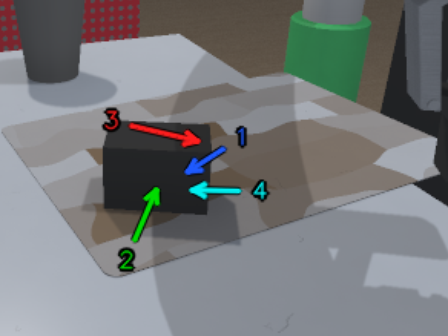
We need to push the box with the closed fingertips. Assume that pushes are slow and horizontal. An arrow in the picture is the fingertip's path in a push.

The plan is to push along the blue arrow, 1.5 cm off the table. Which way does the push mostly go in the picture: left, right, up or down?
left

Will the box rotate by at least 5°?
Yes
